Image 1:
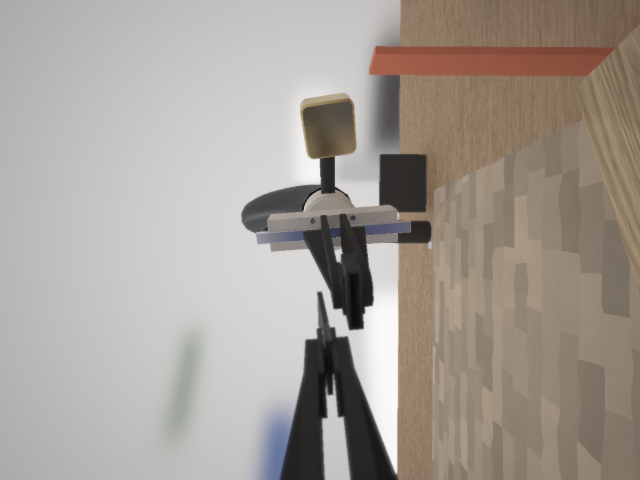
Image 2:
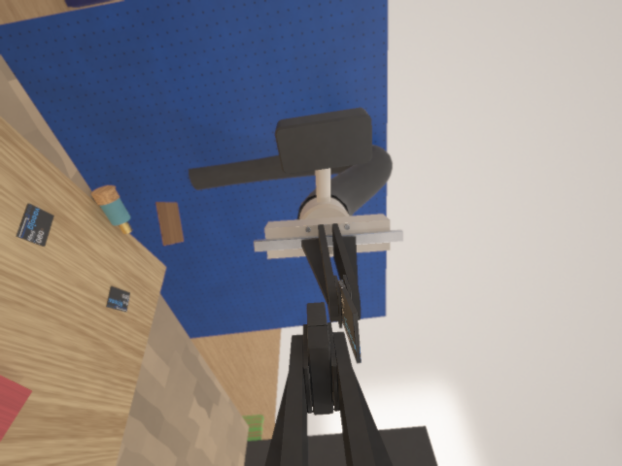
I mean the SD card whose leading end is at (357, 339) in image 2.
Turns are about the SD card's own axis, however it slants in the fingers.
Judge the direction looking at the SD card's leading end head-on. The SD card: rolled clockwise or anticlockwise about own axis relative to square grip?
Anticlockwise
